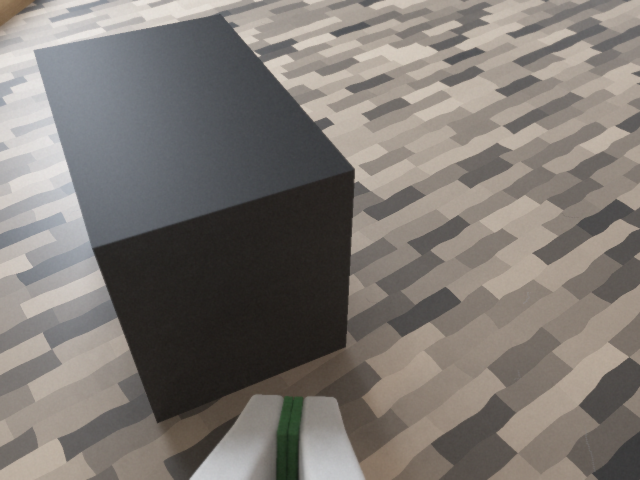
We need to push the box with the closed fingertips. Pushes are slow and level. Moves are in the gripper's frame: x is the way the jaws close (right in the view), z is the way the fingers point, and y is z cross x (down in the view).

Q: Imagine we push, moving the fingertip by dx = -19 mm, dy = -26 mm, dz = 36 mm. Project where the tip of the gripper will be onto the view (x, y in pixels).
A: (243, 302)

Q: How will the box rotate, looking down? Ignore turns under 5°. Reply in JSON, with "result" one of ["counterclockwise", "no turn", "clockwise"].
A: {"result": "no turn"}
